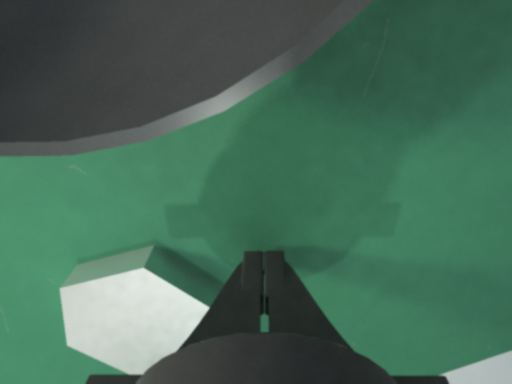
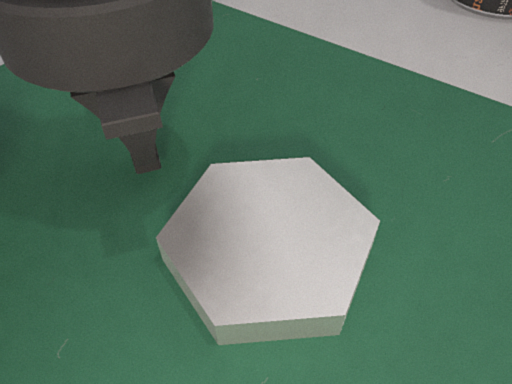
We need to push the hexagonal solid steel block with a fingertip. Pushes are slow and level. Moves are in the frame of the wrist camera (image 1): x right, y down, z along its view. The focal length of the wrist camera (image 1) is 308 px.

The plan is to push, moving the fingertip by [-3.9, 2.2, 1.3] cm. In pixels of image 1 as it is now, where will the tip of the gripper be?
[185, 298]

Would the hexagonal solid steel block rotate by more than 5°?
No.
